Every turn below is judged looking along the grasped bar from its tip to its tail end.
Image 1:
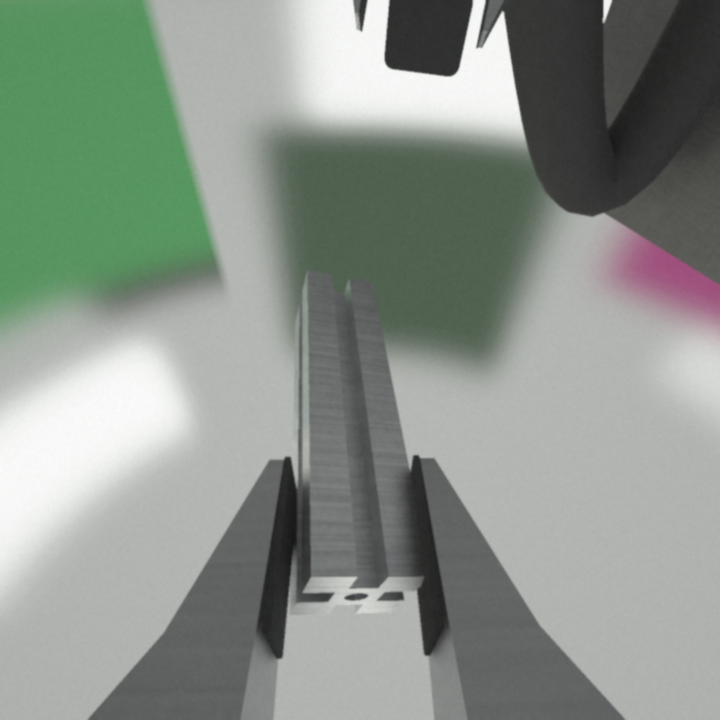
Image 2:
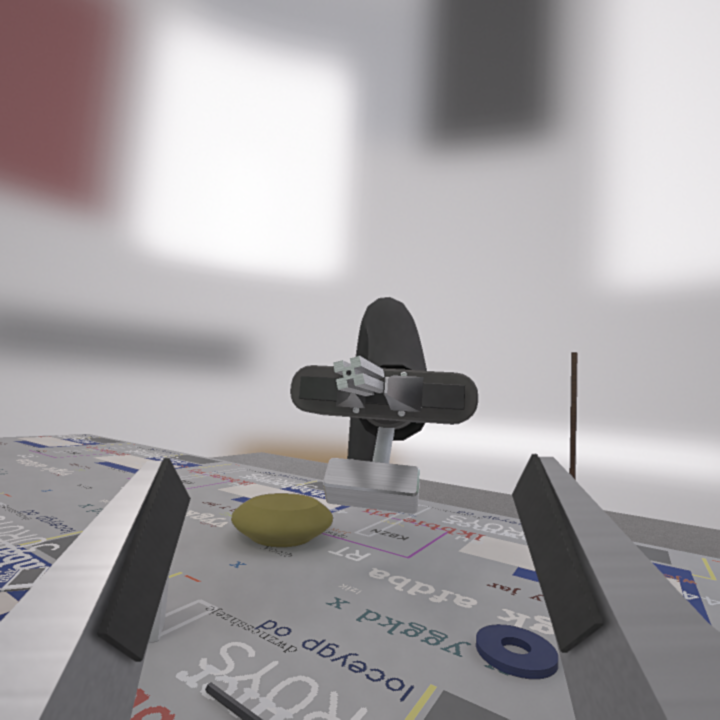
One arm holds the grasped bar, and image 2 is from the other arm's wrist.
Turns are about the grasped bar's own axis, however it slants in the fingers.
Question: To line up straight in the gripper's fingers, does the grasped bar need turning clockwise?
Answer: Yes
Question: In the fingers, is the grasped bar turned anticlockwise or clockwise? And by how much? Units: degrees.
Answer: Anticlockwise, 16°
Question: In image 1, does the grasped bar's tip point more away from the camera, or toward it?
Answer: Away
